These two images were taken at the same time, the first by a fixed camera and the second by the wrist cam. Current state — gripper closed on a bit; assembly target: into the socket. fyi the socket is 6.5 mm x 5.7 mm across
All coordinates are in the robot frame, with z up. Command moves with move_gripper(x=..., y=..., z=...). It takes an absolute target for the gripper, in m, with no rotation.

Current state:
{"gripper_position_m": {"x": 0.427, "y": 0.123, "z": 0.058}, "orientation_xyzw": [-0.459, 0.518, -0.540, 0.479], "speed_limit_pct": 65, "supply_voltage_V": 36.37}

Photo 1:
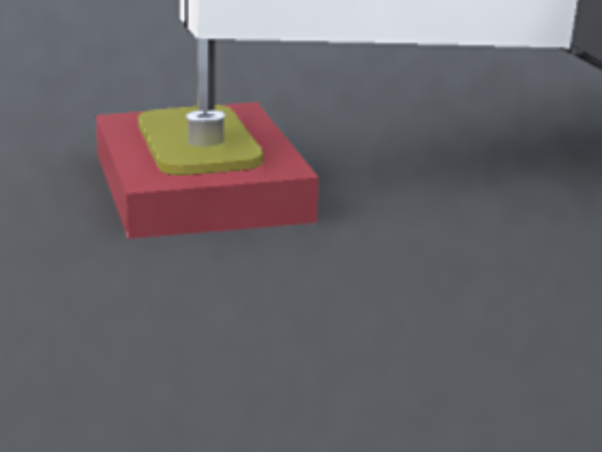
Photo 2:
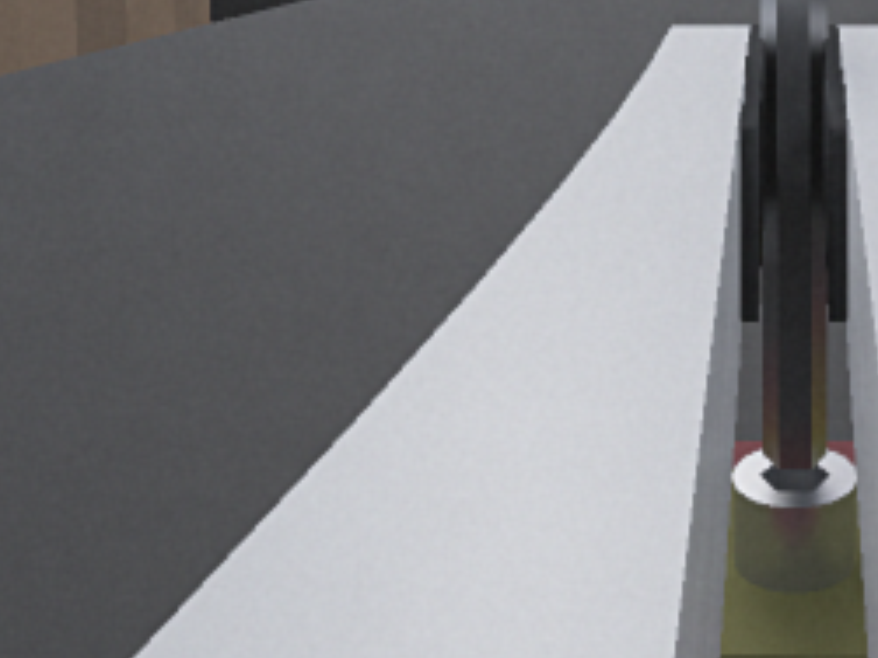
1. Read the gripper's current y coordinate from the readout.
0.123 m
